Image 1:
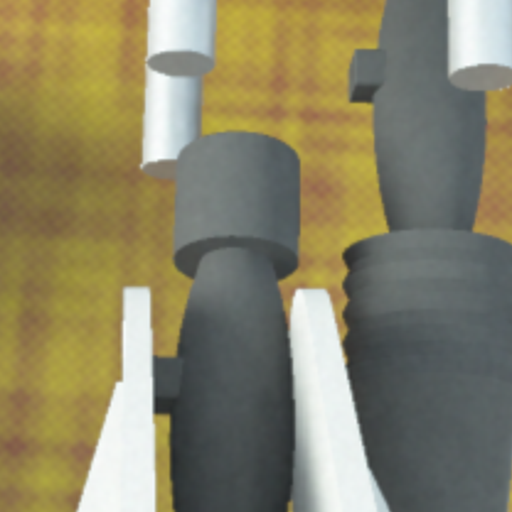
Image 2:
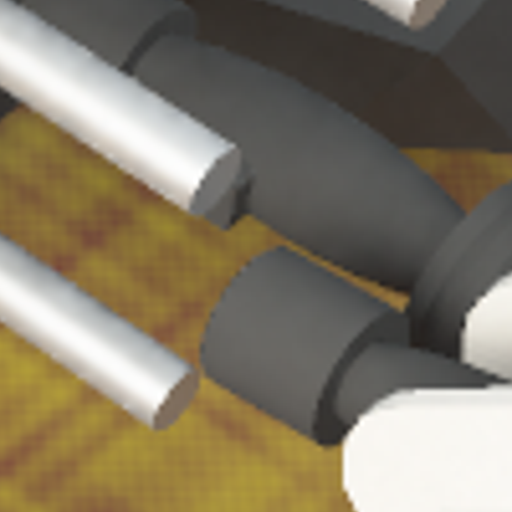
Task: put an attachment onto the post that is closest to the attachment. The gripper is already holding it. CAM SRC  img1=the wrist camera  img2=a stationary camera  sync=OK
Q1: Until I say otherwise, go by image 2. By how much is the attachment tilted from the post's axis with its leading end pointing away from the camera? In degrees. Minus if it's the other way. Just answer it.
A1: 5

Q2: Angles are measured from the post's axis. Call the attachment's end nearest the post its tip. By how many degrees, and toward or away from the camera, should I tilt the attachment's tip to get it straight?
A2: 5 degrees, toward the camera.

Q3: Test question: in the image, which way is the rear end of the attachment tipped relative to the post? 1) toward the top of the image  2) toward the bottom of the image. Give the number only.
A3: 1

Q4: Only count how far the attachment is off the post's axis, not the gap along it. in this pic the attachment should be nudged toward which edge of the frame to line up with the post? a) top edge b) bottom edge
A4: b

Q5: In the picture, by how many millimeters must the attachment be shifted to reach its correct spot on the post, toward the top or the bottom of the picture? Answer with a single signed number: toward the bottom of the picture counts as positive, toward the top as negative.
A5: +8.1 mm
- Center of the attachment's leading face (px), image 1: (238, 158)
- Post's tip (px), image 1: (170, 169)
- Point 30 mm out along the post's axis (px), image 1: (157, 486)
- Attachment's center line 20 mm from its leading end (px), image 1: (233, 365)
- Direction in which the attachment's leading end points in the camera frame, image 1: [0.06, -0.91, 0.42]
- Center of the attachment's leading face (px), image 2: (246, 312)
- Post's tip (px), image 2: (177, 400)
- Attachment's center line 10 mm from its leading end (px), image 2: (358, 377)
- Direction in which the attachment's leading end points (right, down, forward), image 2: [-0.69, -0.48, 0.55]
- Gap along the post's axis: 0.08 cm
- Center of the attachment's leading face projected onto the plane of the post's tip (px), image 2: (238, 306)
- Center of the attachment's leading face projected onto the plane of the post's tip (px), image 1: (238, 151)

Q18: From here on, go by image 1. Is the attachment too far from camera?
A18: No

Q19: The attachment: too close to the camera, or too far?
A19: Too close
